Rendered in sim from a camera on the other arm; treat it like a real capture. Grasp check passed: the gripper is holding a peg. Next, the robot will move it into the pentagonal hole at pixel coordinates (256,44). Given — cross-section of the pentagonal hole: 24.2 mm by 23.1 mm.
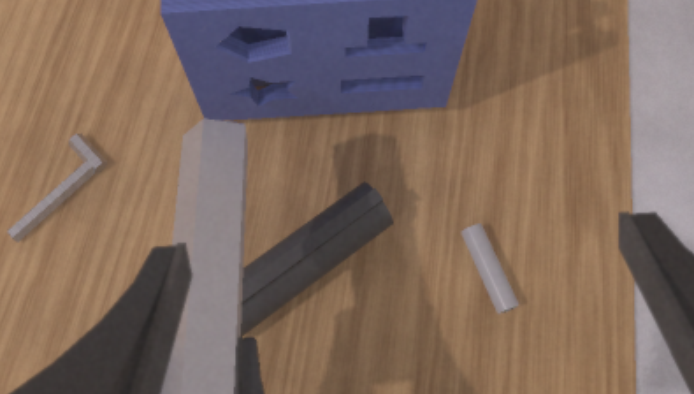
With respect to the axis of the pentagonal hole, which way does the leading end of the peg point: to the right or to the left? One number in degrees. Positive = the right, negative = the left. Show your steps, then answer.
Leading end at (218, 133)
50 mm back along its center line: (207, 292)
If it were straight, that would be at (216, 298)
The difference has a component of 8.1 px to the left
At about 3.53 px/mm, that's 8.1 / 3.53 = 2.3 mm
Its rear end leans asin(2.3 / 50) = 3° that way, so its leading end points to the right
Answer: 3
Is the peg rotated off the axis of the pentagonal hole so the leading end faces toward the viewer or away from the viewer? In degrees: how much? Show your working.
If it were straight, the peg would be seen about 69° from end-on
It's seen about 62° from end-on
Its rear end leans 69 - 62 = 7° toward the viewer, so its leading end points away from the viewer
Answer: Away, 7°
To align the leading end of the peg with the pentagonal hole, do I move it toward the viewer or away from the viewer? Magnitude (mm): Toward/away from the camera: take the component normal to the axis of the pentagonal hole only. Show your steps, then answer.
Leading end at (218, 133), pentagonal hole at (256, 44)
Gap along the axis ≈ 26.4 mm
Pushed straight in, it lands at (219, 59)
Its miss has a component of 14.8 px away from the viewer
Scale that way ≈ 1.33 px/mm
Offset = 14.8 / 1.33 = 11.1 mm
Answer: Toward, 11.1 mm
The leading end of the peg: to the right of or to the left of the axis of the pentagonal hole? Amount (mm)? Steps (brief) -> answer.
Leading end at (218, 133), pentagonal hole at (256, 44)
Gap along the axis ≈ 26.4 mm
Pushed straight in, it lands at (219, 59)
Its miss has a component of 37.4 px to the left
Scale that way ≈ 3.0 px/mm
Offset = 37.4 / 3.0 = 12.5 mm
Answer: Left, 12.5 mm
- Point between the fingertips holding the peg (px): (200, 341)
